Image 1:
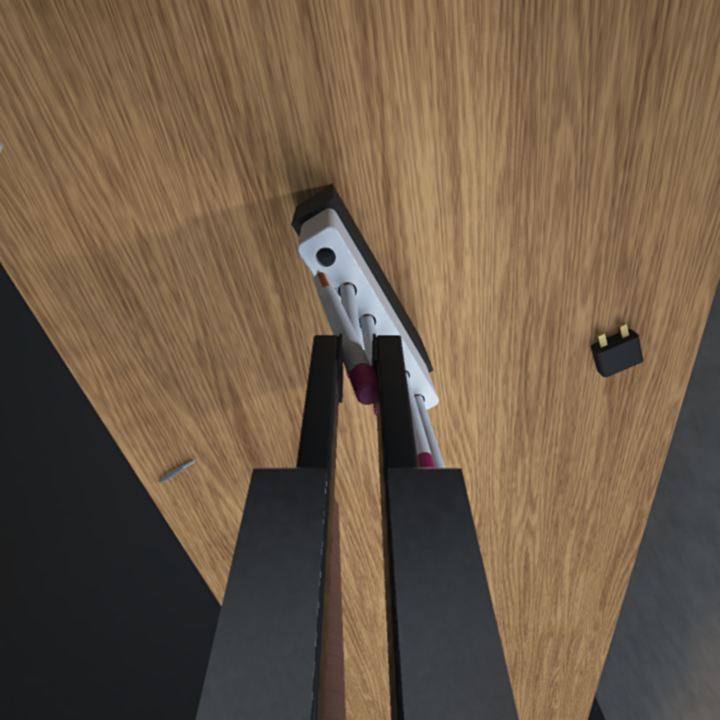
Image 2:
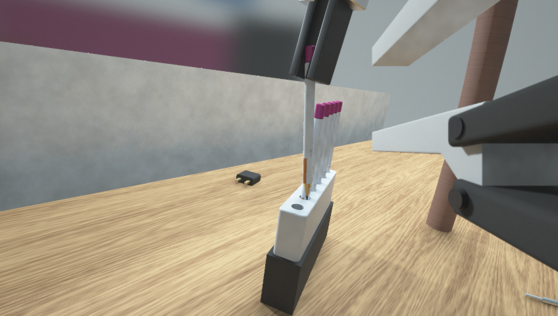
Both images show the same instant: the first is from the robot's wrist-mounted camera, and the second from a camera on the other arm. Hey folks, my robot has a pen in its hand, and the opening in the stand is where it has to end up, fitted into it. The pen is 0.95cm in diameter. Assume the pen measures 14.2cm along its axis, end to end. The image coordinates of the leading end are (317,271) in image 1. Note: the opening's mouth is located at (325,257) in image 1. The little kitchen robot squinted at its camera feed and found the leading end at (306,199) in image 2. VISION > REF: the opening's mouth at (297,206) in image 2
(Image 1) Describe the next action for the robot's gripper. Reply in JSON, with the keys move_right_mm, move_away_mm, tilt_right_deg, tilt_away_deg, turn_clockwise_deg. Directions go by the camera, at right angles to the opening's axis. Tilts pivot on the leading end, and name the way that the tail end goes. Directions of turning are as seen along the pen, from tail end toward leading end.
{"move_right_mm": 4.8, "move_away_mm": -6.2, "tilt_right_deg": -8, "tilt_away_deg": 3, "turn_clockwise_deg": 0}
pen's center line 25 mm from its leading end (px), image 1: (323,284)
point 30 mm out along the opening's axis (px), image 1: (325,273)
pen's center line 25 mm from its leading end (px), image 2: (307,175)
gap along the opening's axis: 8.8 mm
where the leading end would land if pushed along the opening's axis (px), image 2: (305,207)
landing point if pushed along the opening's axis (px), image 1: (317,266)
